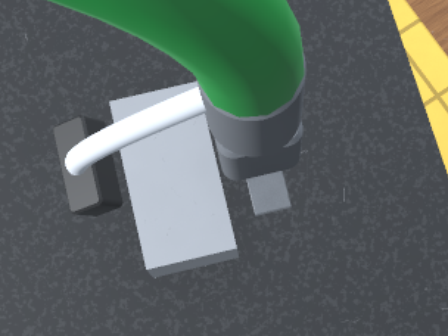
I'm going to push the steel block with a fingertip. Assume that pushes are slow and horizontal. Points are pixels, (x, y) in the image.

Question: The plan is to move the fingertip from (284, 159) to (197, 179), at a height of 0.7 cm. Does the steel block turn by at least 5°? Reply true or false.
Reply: false
